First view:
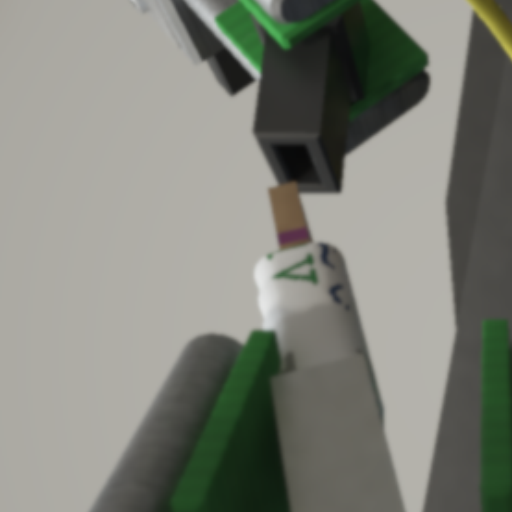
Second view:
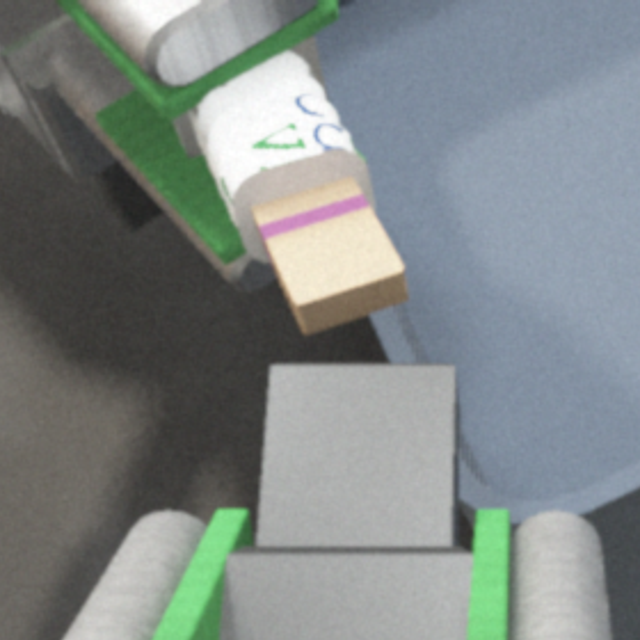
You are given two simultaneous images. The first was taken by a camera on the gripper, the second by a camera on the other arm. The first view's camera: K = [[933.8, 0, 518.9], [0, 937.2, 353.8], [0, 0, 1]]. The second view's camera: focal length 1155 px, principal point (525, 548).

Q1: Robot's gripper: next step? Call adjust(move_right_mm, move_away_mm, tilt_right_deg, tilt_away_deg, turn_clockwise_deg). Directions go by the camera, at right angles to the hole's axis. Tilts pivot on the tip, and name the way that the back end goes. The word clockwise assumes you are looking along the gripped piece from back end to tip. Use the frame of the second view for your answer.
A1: adjust(1.4, -0.3, 20, -23, 0)
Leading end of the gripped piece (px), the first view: (290, 214)
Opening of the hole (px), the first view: (299, 167)
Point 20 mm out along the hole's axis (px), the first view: (280, 332)
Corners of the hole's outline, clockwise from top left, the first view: (274, 145), (305, 146), (322, 187), (293, 186)
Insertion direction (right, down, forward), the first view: [0.02, -0.94, 0.34]
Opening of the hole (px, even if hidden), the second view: (370, 384)
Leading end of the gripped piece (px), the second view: (354, 303)
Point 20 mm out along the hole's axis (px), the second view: (381, 152)
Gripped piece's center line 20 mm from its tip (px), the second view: (281, 159)
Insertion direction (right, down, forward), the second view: [0.00, 0.95, -0.32]
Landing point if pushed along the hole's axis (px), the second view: (350, 385)
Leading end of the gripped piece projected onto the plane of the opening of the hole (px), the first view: (297, 160)

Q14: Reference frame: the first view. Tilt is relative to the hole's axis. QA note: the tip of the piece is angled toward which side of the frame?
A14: Left

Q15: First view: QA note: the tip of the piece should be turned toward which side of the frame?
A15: Right
